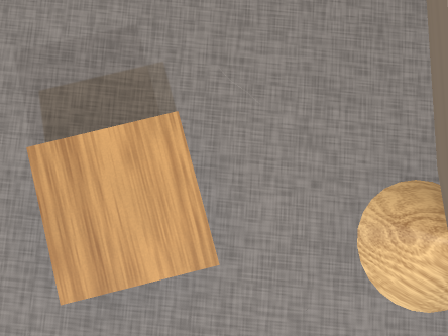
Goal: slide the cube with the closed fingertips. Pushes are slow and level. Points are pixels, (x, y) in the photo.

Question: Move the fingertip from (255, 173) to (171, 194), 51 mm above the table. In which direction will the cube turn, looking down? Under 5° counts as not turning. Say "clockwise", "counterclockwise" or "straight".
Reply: straight

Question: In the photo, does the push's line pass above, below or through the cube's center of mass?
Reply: Through it

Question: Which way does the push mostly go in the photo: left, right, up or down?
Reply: left
